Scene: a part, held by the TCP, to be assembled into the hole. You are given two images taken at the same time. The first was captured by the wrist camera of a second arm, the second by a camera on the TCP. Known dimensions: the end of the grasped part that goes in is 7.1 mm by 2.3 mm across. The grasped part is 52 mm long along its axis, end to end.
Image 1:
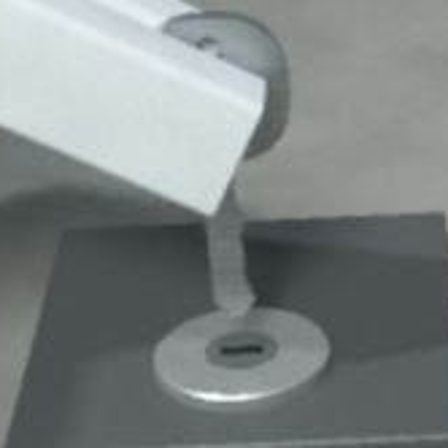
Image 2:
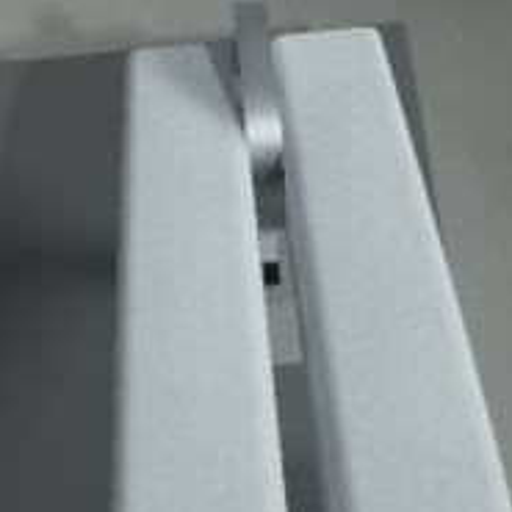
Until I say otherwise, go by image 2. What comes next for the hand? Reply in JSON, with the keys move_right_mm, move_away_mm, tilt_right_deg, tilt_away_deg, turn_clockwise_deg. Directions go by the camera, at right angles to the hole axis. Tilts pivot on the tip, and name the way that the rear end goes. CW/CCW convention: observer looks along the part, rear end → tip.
{"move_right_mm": 0.1, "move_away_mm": 0.0, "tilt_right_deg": 0, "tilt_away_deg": -1, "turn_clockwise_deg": 0}
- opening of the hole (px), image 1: (241, 350)
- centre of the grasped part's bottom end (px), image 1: (237, 313)
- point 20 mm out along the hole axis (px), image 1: (229, 247)
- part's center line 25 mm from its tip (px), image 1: (223, 178)
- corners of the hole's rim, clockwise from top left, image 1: (220, 347), (263, 345), (262, 353), (219, 355)
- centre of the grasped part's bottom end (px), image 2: (267, 244)
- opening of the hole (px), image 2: (268, 261)
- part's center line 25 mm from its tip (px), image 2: (263, 172)
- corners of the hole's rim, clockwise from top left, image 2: (256, 237), (275, 235), (281, 285), (261, 287)
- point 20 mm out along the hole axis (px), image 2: (265, 211)
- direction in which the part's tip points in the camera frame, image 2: [0.07, 0.51, 0.86]
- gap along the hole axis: 7.4 mm
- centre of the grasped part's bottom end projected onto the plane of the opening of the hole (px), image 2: (268, 261)
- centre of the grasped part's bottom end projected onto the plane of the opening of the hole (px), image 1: (241, 350)
